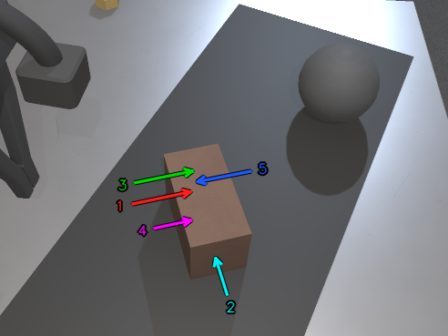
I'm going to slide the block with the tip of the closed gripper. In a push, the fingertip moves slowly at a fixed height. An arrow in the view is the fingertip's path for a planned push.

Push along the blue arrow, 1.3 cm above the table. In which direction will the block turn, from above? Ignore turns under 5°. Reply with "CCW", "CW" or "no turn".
CCW
